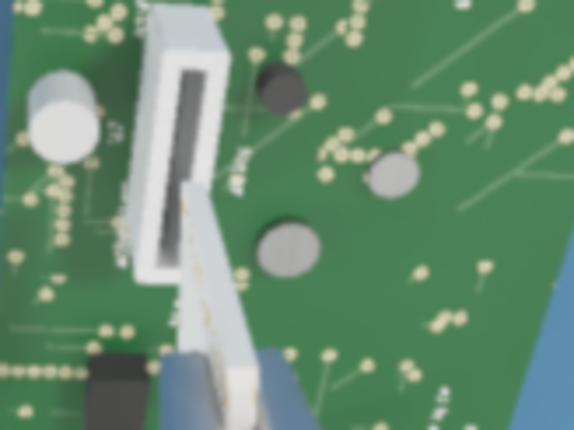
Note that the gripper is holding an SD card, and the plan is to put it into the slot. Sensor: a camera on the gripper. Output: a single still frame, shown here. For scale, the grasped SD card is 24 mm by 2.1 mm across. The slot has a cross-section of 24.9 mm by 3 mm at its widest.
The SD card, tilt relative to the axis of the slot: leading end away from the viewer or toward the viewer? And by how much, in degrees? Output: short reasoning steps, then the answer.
If it were straight, the SD card would be seen about 36° from end-on
It's seen about 30° from end-on
Its rear end leans 36 - 30 = 6° toward the viewer, so its leading end points away from the viewer
Answer: 6° away
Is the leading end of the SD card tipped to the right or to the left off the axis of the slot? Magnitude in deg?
1° right
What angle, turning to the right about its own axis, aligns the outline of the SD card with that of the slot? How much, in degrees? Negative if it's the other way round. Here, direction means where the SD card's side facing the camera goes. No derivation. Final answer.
+5
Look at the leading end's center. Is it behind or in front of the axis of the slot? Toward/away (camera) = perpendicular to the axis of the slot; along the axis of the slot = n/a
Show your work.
Leading end at (190, 288), slot at (180, 173)
Gap along the axis ≈ 12.5 mm
Pushed straight in, it lands at (174, 223)
Its miss has a component of 47.3 px away from the viewer
Scale that way ≈ 7.79 px/mm
Offset = 47.3 / 7.79 = 6.1 mm
Answer: Behind
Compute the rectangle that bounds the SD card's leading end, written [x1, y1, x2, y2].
[177, 180, 203, 389]
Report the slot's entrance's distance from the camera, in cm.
11.8 cm
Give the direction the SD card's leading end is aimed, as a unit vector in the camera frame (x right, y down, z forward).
[-0.03, -0.35, 0.93]
